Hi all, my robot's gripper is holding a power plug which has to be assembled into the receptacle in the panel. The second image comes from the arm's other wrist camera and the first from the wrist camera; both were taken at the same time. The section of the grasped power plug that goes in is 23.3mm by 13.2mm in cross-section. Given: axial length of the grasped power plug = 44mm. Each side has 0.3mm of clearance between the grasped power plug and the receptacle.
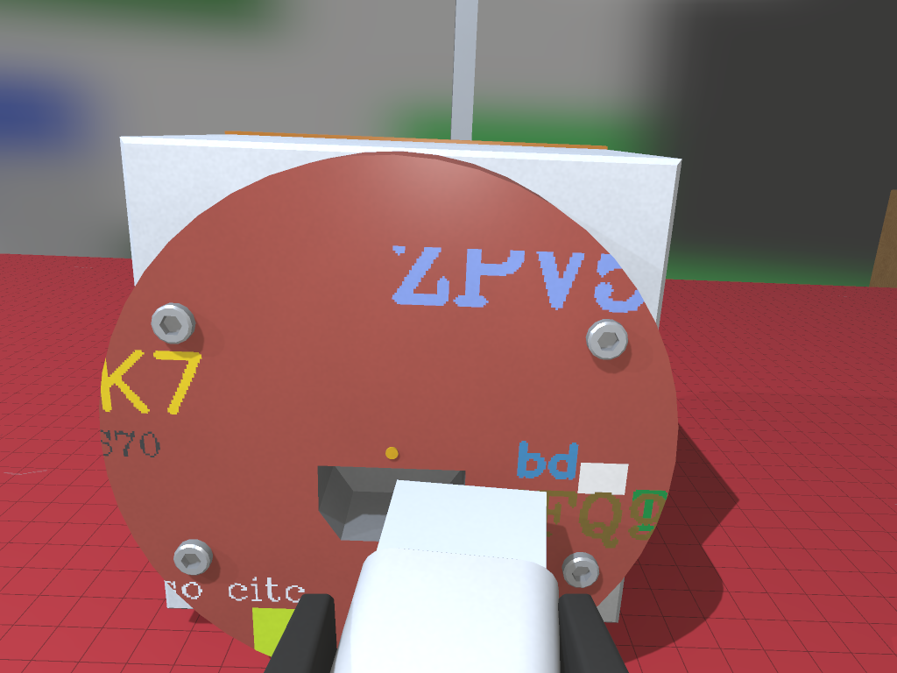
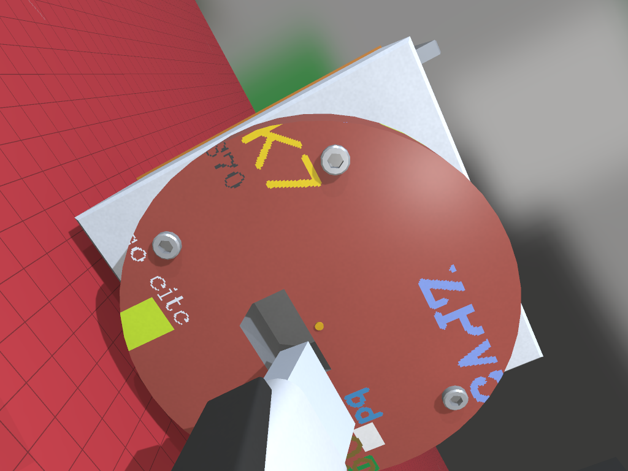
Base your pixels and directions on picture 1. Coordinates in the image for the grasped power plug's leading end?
[470, 515]

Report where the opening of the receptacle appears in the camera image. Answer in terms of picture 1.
[391, 505]

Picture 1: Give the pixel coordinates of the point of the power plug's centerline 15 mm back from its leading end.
[460, 592]

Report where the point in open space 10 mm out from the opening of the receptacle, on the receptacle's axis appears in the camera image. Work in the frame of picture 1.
[385, 541]

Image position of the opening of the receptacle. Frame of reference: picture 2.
[282, 342]

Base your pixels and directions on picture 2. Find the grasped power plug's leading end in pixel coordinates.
[308, 390]

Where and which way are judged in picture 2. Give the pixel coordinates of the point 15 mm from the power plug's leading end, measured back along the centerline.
[288, 434]

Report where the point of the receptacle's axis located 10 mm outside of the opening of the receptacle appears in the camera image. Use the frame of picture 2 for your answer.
[278, 367]

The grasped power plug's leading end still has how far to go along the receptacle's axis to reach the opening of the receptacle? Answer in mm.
3 mm

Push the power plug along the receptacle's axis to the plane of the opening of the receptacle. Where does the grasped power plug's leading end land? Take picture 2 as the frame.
[308, 383]

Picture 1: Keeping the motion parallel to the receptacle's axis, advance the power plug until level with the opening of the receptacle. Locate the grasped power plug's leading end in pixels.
[470, 507]

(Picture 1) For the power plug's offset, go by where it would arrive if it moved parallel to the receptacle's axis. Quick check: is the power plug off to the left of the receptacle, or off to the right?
It's off to the right.

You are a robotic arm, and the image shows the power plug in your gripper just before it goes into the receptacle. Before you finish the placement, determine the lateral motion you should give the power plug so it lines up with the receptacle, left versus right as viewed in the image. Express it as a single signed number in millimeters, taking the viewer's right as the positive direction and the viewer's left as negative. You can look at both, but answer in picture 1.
-13 mm

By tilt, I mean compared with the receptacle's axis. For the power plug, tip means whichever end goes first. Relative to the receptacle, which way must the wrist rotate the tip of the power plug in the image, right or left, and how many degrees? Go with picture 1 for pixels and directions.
Left, 7 degrees

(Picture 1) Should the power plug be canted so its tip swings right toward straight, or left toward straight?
Left

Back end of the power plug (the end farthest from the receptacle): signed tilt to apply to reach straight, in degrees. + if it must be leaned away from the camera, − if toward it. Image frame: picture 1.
-13°

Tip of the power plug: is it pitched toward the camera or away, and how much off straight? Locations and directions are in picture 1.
Toward, 13°

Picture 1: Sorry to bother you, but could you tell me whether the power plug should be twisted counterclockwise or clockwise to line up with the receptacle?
Clockwise

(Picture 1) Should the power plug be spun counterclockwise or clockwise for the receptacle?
Clockwise
